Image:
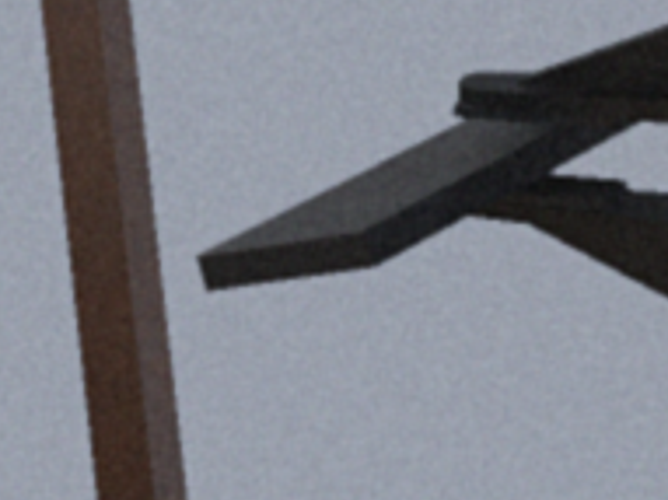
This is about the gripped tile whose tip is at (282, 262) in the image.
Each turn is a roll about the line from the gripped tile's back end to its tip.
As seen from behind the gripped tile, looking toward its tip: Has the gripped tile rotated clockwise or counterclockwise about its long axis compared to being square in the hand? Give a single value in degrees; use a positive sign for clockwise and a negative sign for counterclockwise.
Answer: 19
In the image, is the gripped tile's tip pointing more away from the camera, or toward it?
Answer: Toward
